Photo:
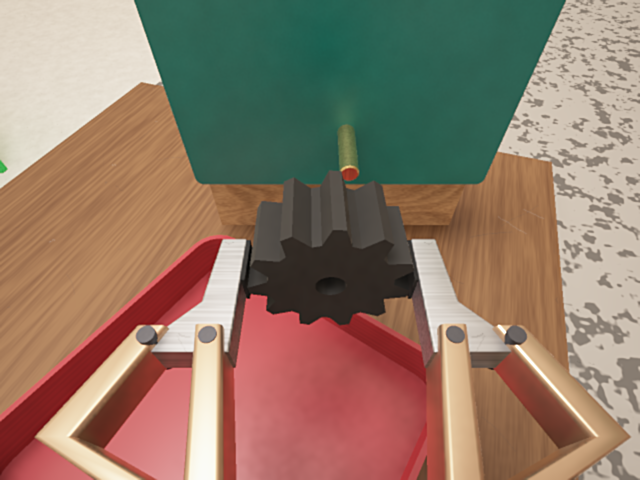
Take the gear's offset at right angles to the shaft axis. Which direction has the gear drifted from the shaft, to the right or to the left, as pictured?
It has drifted to the left.
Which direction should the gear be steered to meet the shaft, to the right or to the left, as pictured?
It should be steered to the right.
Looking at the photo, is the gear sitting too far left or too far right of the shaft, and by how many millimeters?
Too far left, 8.9 mm
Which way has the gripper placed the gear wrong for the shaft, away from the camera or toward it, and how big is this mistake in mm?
Toward the camera, 8.0 mm.
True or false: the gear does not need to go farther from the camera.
False
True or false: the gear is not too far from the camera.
True
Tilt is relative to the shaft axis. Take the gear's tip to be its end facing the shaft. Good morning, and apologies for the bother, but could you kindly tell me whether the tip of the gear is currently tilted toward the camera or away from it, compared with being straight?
Away
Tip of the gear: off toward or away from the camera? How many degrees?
Away, 1.6°
